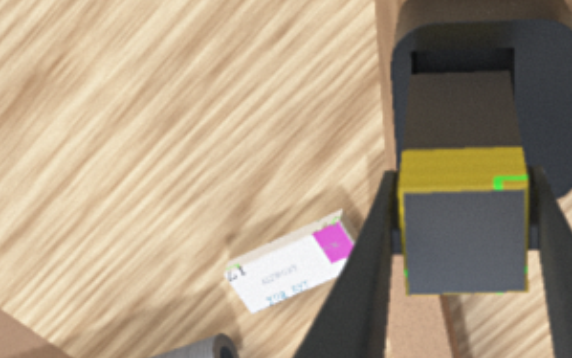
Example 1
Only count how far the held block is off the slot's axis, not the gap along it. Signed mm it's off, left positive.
0.9 mm
